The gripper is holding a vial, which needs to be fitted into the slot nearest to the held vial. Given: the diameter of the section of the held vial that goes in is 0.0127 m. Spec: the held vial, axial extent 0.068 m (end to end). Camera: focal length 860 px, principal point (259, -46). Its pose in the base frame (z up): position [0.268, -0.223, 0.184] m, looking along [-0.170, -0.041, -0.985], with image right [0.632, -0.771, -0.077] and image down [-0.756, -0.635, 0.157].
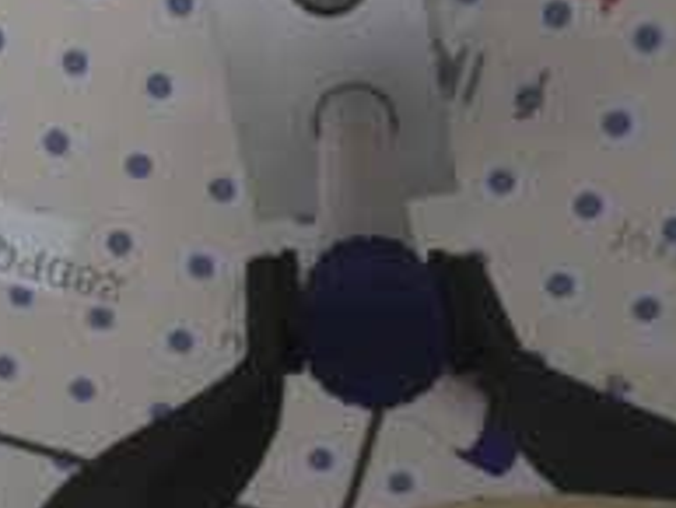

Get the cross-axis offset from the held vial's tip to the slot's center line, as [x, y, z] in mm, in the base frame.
[-0.8, -0.9, 0.0]
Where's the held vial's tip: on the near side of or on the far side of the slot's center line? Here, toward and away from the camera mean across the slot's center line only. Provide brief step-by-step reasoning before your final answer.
Tip at (354, 119), slot at (355, 123)
Gap along the axis ≈ 1.4 mm
Pushed straight in, it lands at (354, 117)
Its miss has a component of 6.3 px to the near side
Scale that way ≈ 5.17 px/mm
Offset = 6.3 / 5.17 = 1.2 mm
Answer: Near side
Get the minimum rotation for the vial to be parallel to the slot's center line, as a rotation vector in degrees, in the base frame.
[0, 0, 0]
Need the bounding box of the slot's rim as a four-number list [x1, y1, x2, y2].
[313, 82, 397, 163]
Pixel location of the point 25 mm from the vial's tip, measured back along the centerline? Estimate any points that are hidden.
(359, 175)
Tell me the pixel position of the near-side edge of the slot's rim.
(351, 82)
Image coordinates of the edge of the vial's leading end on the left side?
(323, 121)
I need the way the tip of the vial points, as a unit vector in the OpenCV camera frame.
[0.08, -0.16, 0.98]
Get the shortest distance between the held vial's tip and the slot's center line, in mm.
1.2 mm
